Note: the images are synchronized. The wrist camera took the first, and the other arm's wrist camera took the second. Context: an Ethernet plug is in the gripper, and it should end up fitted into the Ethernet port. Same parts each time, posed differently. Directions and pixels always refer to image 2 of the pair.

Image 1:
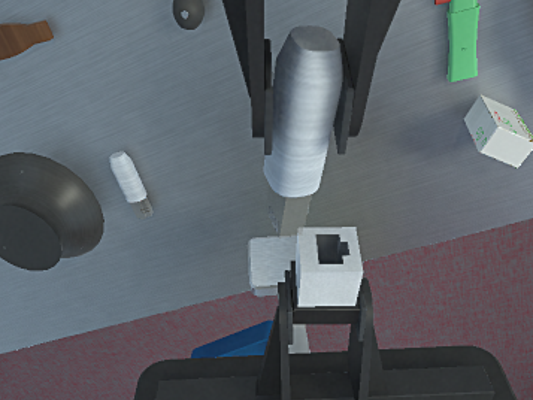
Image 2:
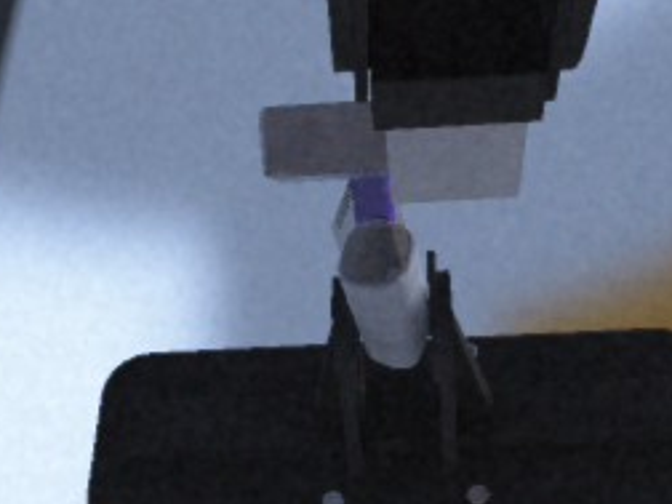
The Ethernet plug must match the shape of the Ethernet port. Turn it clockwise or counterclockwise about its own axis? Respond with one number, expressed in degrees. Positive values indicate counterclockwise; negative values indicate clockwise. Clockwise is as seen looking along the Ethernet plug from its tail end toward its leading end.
-18
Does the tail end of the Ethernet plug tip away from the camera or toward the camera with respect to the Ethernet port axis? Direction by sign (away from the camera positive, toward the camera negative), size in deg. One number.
1

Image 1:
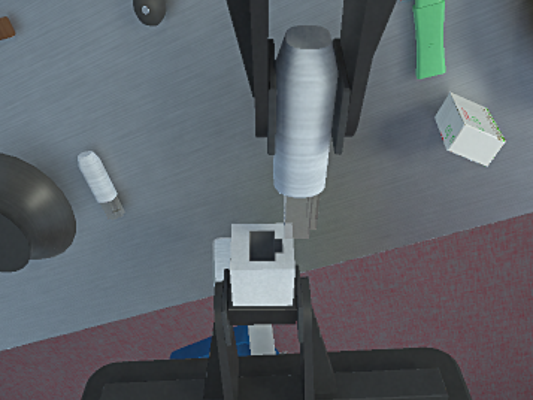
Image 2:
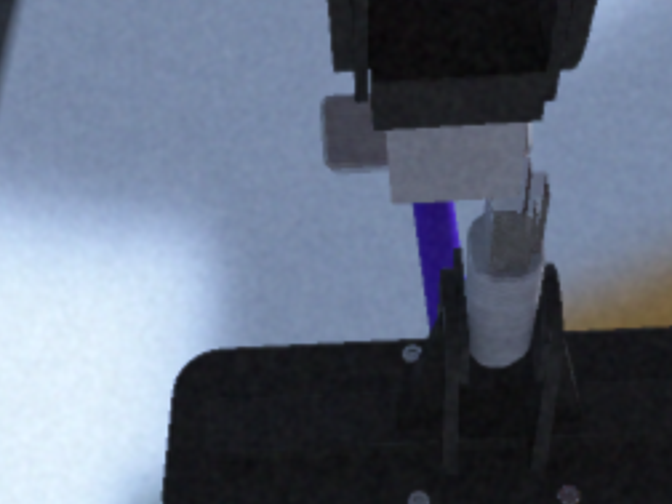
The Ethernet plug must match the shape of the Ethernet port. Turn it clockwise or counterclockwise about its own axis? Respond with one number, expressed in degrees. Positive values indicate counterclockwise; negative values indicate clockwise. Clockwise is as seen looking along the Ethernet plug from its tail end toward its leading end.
0
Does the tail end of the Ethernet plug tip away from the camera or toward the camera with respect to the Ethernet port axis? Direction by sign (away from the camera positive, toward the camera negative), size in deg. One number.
0

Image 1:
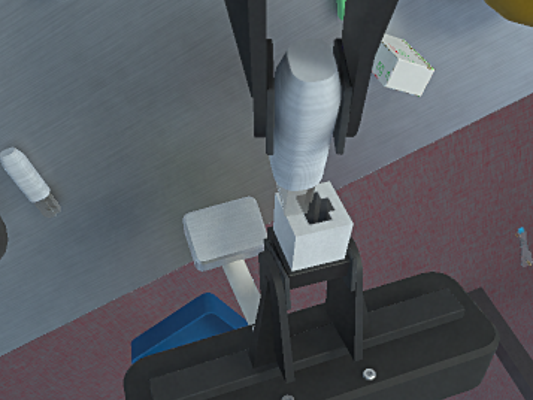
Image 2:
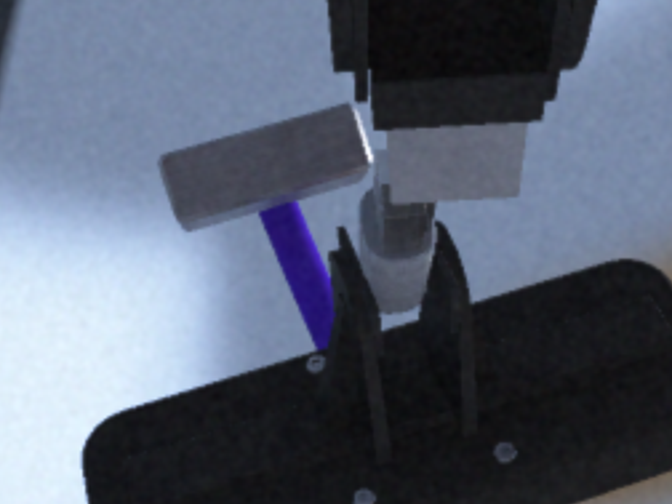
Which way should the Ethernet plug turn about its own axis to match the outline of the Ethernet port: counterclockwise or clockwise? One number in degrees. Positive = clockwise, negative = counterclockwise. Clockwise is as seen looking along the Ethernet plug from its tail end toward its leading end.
-6
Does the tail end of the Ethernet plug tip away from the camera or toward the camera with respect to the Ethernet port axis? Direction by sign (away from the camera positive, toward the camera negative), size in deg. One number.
14
